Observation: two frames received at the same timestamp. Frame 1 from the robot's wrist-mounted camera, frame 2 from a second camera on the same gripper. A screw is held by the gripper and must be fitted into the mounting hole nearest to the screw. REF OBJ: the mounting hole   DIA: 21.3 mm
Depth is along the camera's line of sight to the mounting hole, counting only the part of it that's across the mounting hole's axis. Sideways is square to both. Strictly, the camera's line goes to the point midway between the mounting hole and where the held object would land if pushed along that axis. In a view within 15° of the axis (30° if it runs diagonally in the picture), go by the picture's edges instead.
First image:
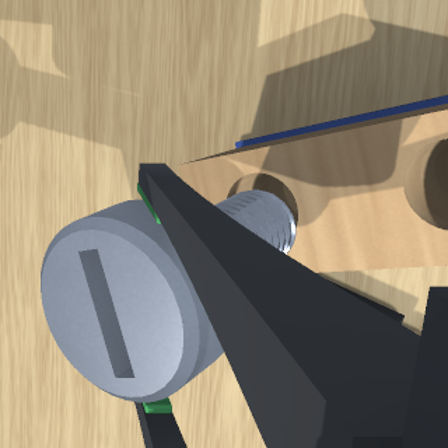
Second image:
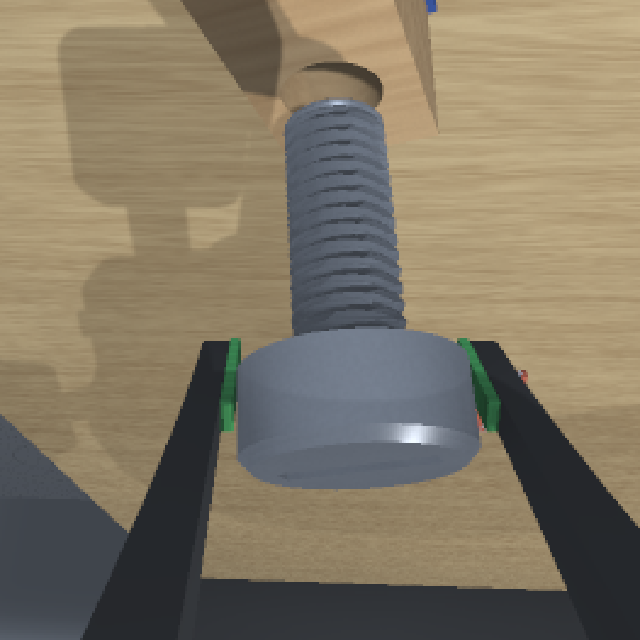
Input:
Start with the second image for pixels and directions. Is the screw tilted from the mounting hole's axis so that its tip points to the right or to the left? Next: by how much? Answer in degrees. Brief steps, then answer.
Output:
Tip at [334, 127]
50 mm back along its center line: [352, 375]
If it were straight, that would be at [341, 379]
The difference has a component of 11.1 px to the right
At about 6.03 px/mm, that's 11.1 / 6.03 = 1.8 mm
Its back end leans asin(1.8 / 50) = 2° that way, so its tip points to the left
=> left, 2°
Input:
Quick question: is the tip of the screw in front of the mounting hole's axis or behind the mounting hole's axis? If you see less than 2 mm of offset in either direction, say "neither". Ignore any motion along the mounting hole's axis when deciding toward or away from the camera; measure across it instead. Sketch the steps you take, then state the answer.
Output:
The second image: tip at [334, 127], mounting hole at [331, 94]
The first image: tip at [259, 225], mounting hole at [260, 210]
Let g be the gap along the axis, d the offset away from the second image's camera, and s the offset to the right in the second image
s ≈ 0.2 mm
In the second image it looks 6.3 mm out along the axis: 0.81 g + 0.59 d = 6.3
In the first image it looks 3.4 mm across the axis (down is positive): -0.49 d + 0.87 s = 3.4
Solving: g = 12.6 mm, d = -6.6 mm
=> in front
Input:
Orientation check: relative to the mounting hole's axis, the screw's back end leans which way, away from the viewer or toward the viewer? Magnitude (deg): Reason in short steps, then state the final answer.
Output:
If it were straight, the screw would be seen about 56° from end-on
It's seen about 54° from end-on
Its back end leans 56 - 54 = 2° toward the viewer, so its tip points away from the viewer
=> toward, 2°
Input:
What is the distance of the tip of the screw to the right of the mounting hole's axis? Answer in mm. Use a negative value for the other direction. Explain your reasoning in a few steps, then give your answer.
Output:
Tip at [334, 127], mounting hole at [331, 94]
Gap along the axis ≈ 12.5 mm
Pushed straight in, it lands at [332, 75]
Its miss has a component of 1.2 px to the right
Scale that way ≈ 4.93 px/mm
Offset = 1.2 / 4.93 = 0.2 mm
=> 0.2
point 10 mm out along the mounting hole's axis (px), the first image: [242, 218]
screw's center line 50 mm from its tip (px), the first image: [150, 288]
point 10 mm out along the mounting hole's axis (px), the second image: [333, 135]
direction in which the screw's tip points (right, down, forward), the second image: [-0.03, -0.89, 0.45]
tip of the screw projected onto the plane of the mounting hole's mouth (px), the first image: [283, 215]
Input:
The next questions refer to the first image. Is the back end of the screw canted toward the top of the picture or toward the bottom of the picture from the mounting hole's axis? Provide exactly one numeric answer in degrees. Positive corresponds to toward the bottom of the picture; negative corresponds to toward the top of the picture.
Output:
3
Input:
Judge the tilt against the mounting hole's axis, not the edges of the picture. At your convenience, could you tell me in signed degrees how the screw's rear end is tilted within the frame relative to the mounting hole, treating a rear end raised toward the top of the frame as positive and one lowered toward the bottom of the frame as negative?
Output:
-3°
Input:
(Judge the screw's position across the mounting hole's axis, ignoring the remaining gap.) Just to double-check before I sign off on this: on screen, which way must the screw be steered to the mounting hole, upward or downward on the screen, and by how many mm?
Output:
Upward, 3.5 mm
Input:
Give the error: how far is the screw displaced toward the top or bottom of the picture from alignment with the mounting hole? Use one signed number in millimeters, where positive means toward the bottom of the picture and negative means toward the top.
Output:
+3.5 mm
